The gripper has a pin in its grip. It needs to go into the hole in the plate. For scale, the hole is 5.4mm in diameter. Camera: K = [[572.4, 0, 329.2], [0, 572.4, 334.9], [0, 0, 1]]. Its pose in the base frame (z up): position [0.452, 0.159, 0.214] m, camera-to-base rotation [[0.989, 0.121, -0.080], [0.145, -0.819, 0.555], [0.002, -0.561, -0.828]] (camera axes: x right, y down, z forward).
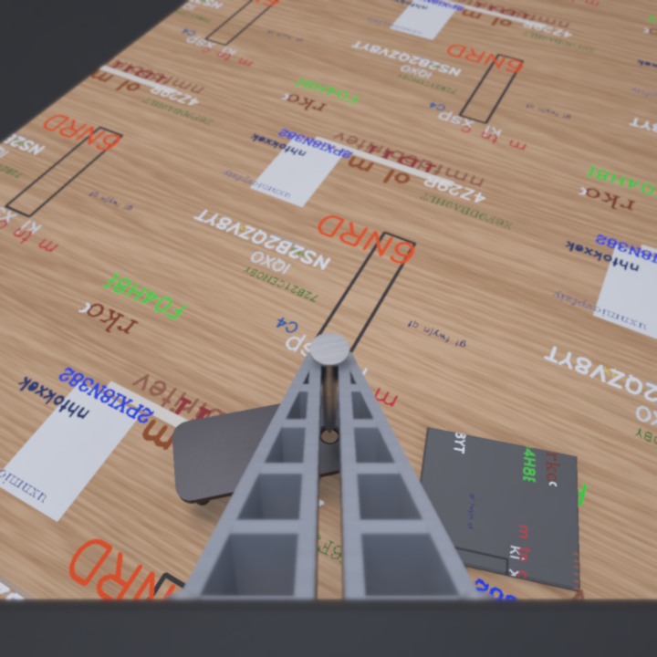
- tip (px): [329, 432]
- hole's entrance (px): [329, 433]
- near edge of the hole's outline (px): [329, 441]
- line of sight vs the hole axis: 24°
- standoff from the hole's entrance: 5 mm
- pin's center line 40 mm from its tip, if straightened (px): [329, 362]
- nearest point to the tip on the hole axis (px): [329, 426]
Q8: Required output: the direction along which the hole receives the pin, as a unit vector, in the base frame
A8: [0.00, 0.00, -1.00]
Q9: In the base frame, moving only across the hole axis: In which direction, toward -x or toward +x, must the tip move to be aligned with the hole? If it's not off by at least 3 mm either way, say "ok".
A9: ok
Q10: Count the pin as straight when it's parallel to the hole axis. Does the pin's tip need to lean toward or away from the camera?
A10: It needs to lean away from the camera.
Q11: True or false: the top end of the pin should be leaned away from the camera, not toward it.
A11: False
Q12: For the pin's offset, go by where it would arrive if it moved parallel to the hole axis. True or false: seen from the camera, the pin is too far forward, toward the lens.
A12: True
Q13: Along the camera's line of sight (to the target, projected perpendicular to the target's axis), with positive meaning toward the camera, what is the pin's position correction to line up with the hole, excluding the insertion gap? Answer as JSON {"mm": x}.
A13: {"mm": -2}
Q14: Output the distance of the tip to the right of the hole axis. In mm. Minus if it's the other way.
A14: 0
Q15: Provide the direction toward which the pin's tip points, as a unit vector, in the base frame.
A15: [0.01, -0.06, -1.00]
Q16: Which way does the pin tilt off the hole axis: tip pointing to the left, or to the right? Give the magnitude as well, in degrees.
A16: 0°
